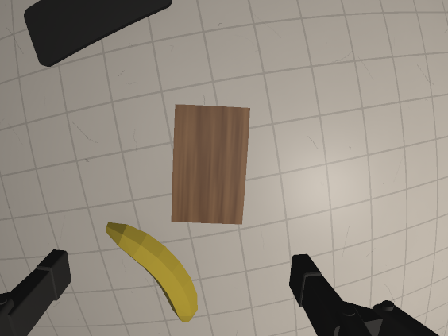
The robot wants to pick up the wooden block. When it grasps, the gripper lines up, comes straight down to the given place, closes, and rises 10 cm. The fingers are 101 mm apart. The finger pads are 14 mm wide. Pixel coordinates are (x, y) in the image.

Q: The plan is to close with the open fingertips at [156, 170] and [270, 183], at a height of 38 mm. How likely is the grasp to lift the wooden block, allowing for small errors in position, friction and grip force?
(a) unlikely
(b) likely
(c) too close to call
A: b
